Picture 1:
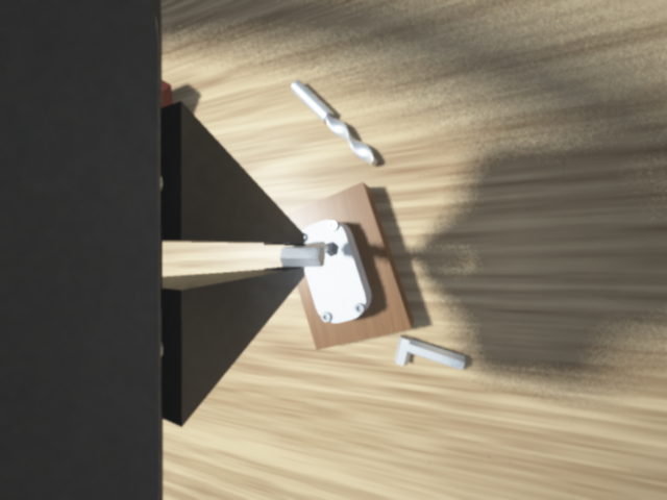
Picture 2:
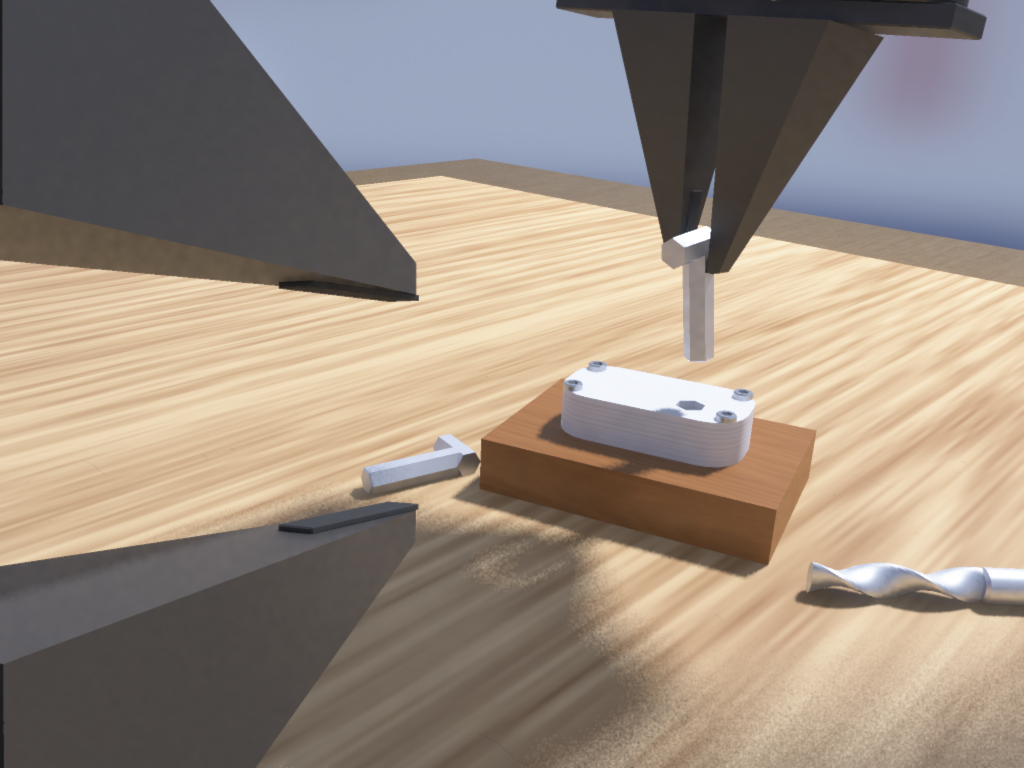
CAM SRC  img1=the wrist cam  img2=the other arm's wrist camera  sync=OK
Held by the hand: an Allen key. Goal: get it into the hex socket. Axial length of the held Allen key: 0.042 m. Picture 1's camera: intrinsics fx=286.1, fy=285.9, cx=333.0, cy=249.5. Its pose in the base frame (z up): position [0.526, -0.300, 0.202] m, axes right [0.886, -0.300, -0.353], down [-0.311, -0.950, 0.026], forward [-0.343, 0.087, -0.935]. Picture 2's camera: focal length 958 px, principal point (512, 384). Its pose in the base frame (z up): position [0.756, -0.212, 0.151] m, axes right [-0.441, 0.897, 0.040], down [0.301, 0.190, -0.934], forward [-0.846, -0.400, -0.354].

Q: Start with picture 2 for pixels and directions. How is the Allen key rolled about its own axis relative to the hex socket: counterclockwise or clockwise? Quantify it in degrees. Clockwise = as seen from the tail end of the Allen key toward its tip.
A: 19° clockwise
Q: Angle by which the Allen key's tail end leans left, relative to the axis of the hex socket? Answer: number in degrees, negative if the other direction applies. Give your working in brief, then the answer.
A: Tip at (698, 358)
30 mm back along its center line: (698, 268)
If it were straight, that would be at (709, 267)
The difference has a component of 11.0 px left
At about 3.25 px/mm, that's 11.0 / 3.25 = 3.4 mm
Its tail end leans asin(3.4 / 30) = 7° that way, so its tip points right
So: +7
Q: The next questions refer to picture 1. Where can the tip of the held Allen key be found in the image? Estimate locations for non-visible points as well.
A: (320, 248)
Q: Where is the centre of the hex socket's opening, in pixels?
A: (331, 249)
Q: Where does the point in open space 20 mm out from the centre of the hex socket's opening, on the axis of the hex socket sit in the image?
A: (318, 249)
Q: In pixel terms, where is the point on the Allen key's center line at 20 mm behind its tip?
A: (308, 252)
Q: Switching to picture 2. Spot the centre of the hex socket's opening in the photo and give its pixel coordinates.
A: (690, 405)
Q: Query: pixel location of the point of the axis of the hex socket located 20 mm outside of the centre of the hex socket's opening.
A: (696, 347)
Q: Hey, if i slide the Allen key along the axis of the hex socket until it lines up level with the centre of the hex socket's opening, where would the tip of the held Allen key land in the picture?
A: (693, 405)
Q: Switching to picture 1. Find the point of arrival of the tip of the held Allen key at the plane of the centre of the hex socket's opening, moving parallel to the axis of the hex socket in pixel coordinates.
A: (331, 247)
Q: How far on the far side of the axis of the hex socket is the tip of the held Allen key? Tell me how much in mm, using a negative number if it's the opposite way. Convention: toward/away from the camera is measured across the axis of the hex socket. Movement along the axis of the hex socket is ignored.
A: +0.3
